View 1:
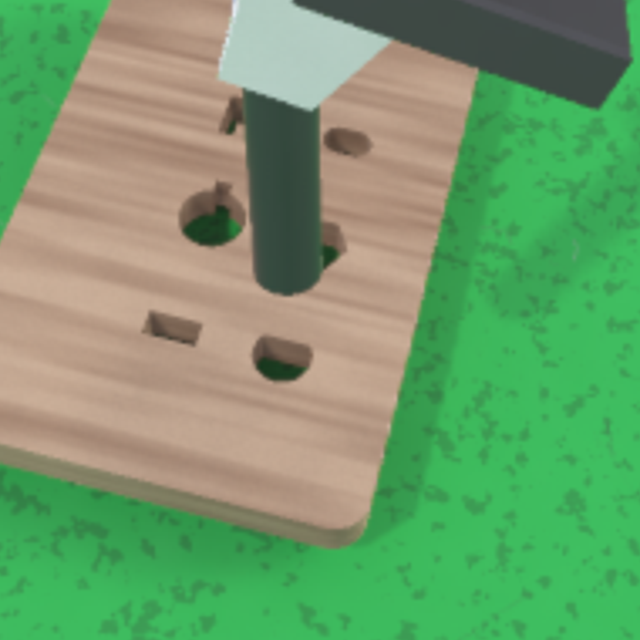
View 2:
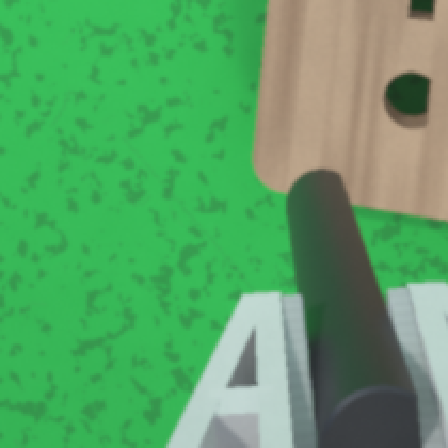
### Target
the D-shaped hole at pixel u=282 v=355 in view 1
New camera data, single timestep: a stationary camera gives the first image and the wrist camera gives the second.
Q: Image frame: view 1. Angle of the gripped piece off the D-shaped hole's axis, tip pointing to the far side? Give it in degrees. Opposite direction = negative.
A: -10
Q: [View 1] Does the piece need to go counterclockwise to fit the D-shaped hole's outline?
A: No
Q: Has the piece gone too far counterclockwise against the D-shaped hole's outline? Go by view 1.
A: Yes
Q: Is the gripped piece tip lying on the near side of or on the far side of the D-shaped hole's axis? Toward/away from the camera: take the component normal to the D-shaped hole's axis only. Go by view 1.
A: near side
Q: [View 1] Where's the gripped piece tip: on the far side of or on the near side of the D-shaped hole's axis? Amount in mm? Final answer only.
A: near side, 11.3 mm
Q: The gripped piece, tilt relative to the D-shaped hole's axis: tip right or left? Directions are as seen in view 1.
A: right
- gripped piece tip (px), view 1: (288, 270)
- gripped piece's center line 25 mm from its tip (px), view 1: (282, 134)
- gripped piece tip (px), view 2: (321, 205)
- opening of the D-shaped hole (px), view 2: (412, 100)
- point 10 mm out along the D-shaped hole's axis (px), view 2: (411, 118)
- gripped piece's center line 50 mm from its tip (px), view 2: (371, 403)
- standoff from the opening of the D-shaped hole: 43.5 mm
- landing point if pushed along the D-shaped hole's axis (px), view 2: (345, 106)
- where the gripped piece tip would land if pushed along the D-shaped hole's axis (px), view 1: (280, 420)
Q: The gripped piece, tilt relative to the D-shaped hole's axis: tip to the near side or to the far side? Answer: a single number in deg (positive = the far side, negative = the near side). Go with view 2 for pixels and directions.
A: 6
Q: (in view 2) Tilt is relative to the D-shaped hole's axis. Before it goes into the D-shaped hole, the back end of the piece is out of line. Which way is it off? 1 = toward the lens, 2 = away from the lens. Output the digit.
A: 1
